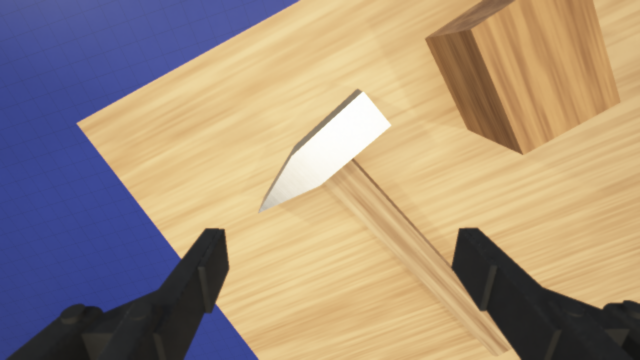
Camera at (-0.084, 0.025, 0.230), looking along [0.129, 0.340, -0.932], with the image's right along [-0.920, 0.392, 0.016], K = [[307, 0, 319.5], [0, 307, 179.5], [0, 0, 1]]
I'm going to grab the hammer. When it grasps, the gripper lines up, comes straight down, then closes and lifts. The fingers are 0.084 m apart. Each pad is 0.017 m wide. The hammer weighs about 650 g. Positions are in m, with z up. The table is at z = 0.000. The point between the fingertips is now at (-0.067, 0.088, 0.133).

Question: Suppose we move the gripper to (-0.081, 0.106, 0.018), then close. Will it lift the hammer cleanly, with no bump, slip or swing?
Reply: No.
